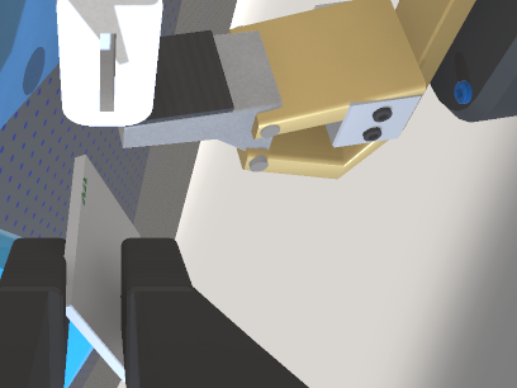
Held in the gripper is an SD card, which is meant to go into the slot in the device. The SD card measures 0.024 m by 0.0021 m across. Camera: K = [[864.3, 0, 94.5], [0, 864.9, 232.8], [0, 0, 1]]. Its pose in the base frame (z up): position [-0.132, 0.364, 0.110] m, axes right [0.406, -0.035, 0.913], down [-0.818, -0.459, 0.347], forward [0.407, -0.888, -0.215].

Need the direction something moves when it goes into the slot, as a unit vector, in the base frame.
[0.91, 0.00, -0.41]
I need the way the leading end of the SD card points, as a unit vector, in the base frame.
[0.92, -0.21, -0.34]
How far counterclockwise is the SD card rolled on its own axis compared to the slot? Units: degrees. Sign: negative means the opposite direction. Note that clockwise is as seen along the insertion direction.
26
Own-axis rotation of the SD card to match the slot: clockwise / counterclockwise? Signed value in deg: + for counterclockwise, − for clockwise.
-26
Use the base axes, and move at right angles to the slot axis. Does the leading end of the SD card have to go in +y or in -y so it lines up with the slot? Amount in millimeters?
-y, 1.2 mm
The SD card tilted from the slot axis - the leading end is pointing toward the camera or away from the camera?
Away
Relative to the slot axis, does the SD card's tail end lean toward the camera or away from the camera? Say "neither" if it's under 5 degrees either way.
Toward
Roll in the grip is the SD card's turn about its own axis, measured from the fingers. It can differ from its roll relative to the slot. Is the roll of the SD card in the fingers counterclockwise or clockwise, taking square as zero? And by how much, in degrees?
Counterclockwise, 26 degrees
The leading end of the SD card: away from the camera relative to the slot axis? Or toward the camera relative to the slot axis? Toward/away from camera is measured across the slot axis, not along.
Toward
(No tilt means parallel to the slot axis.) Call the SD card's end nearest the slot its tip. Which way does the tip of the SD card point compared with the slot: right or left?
Right
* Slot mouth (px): (107, 74)
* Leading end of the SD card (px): (109, 197)
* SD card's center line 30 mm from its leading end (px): (99, 335)
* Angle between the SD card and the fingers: 37 degrees
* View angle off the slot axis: 52 degrees
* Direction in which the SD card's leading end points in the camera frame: [0.06, -0.77, 0.63]
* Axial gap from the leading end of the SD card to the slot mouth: 29.0 mm
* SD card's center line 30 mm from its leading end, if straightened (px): (110, 352)
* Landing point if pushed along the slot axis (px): (108, 71)
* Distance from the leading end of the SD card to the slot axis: 1.2 mm
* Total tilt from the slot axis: 12 degrees
